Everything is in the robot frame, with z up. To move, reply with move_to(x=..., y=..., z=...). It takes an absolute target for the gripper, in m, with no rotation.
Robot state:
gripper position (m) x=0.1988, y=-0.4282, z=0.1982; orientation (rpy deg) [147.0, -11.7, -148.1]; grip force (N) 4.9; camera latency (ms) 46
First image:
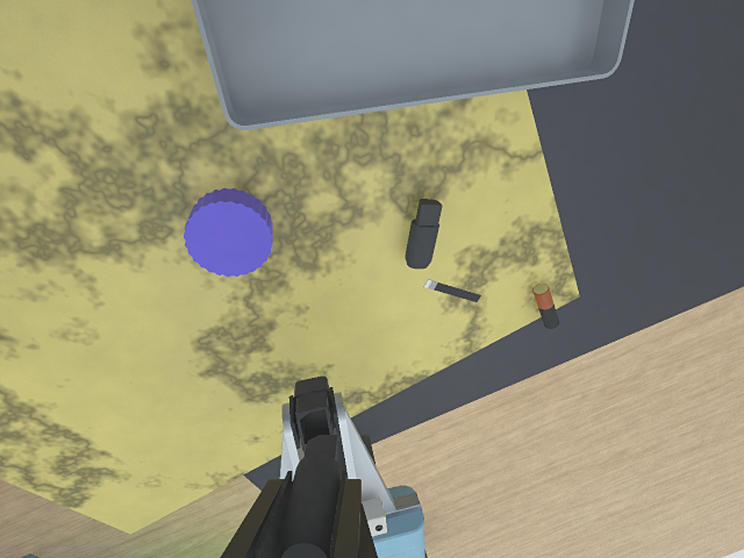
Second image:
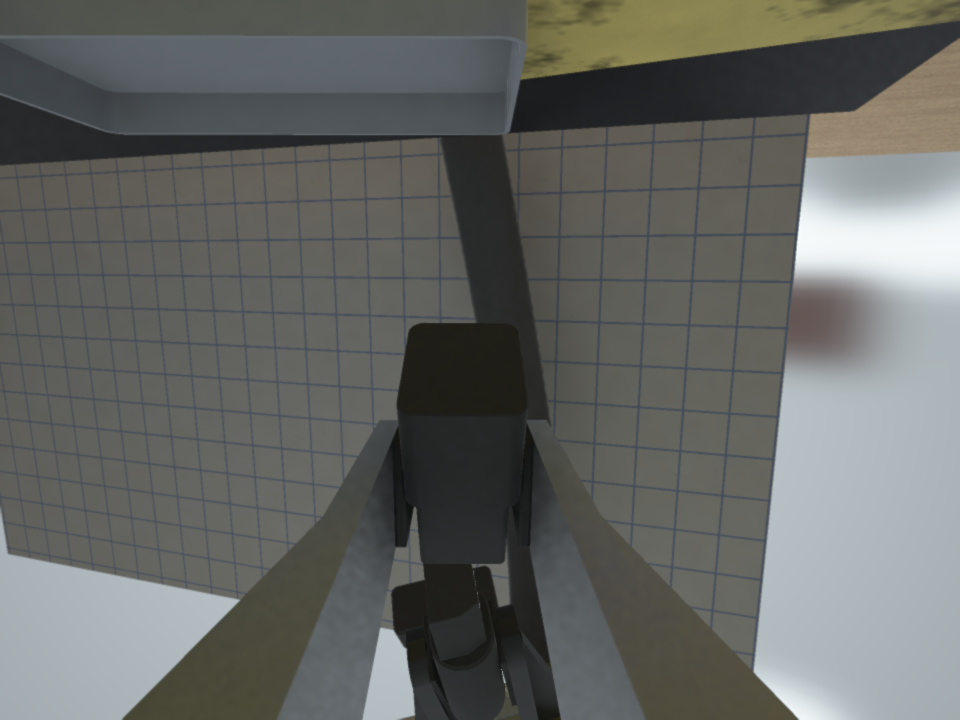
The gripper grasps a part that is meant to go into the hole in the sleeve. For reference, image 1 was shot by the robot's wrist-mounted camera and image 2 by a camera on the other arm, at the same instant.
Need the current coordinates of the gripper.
x=0.1988, y=-0.4282, z=0.1982
